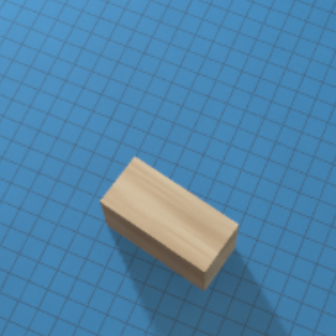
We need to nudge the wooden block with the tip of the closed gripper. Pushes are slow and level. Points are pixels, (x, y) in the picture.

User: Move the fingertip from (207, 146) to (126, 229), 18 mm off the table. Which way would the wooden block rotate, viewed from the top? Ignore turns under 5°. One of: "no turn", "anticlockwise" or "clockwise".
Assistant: anticlockwise
